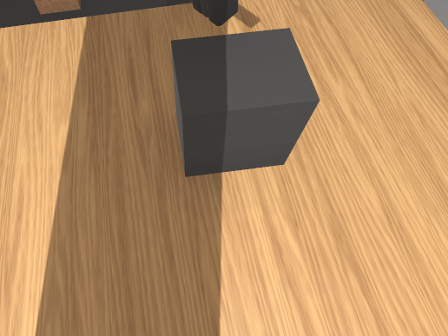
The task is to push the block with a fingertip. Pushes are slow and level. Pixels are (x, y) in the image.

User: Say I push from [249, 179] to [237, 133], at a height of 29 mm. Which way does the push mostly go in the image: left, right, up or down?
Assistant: up

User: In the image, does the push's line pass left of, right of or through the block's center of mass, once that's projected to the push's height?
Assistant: Through it

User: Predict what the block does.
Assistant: It slides along with almost no turn.
